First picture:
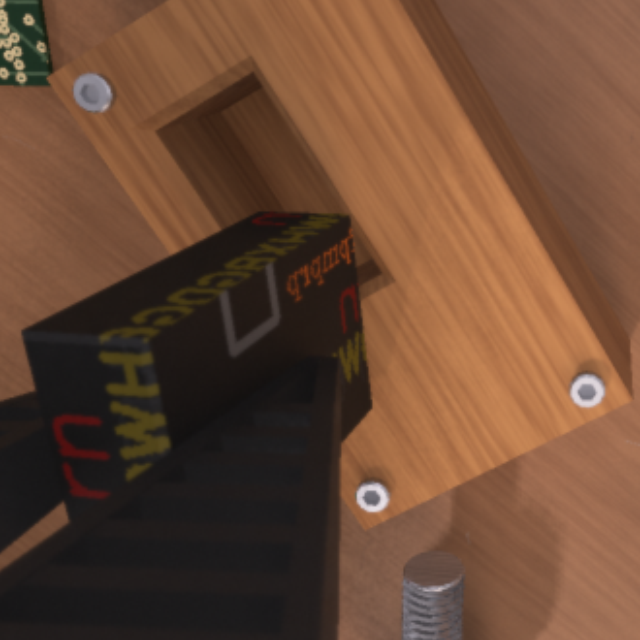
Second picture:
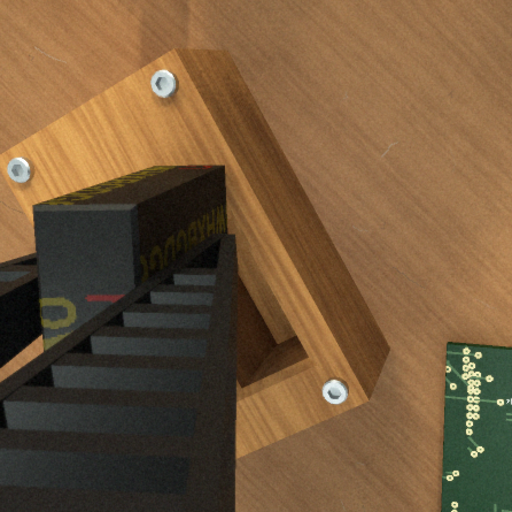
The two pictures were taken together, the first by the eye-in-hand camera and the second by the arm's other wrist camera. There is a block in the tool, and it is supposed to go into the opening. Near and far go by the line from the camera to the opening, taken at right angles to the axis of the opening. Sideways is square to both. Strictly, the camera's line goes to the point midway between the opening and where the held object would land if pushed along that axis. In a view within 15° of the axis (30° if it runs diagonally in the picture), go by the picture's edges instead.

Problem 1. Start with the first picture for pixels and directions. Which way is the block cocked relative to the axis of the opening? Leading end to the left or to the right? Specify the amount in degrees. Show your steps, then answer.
Leading end at (319, 310)
30 mm back along its center line: (204, 401)
If it were straight, that would be at (241, 394)
The difference has a component of 39.0 px to the left
At about 7.92 px/mm, that's 39.0 / 7.92 = 4.9 mm
Its rear end leans asin(4.9 / 30) = 9° that way, so its leading end points to the right
=> Right, 9°
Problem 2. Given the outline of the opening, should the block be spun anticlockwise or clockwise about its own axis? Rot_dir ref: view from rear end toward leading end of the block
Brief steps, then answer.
Across its leading end, its midline runs from (306, 216) to (331, 398)
Matched to the opening, that would run from (265, 225) to (371, 391)
So it's rolled about 28° clockwise
=> Anticlockwise
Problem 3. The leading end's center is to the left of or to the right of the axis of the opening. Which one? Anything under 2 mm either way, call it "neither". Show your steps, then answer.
Leading end at (319, 310), opening at (266, 206)
Gap along the axis ≈ 1.9 mm
Pushed straight in, it lands at (323, 306)
Its miss has a component of 47.5 px to the right
Scale that way ≈ 6.3 px/mm
Offset = 47.5 / 6.3 = 7.5 mm
=> Right
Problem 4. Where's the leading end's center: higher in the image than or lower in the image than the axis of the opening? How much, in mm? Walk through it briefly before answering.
Leading end at (319, 310), opening at (266, 206)
Gap along the axis ≈ 1.9 mm
Pushed straight in, it lands at (323, 306)
Its miss has a component of 99.9 px toward the bottom of the picture
Scale that way ≈ 6.14 px/mm
Offset = 99.9 / 6.14 = 16.3 mm
=> Lower, 16.3 mm
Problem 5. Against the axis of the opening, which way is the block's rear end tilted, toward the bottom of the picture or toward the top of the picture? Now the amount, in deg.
Down, 2°
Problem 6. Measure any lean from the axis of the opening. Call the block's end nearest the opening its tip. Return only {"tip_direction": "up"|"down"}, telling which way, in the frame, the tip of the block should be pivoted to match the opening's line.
{"tip_direction": "down"}
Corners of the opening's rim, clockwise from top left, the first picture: (148, 133), (248, 72), (379, 277), (282, 329)
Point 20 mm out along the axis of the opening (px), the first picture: (208, 241)
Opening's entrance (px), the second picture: (233, 308)
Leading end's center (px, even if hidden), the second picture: (194, 238)
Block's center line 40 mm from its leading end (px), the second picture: (111, 299)
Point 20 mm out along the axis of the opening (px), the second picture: (189, 347)
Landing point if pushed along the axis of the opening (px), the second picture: (198, 235)
